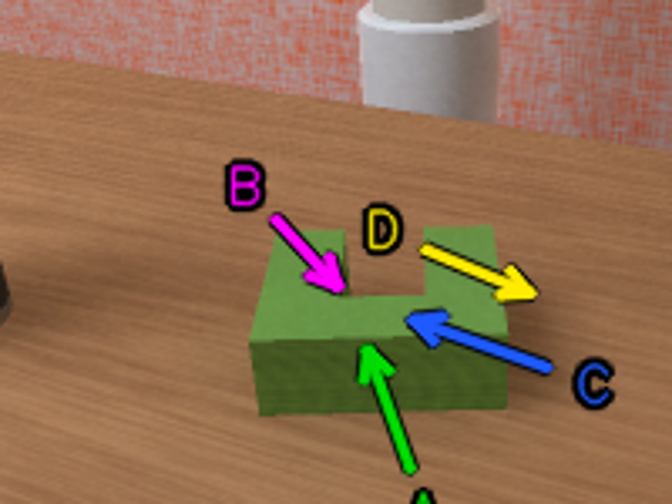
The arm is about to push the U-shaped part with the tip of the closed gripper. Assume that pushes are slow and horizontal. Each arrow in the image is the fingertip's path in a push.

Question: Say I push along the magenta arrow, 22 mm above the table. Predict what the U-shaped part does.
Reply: It slides, and turns counterclockwise by about 15° (seen from above).
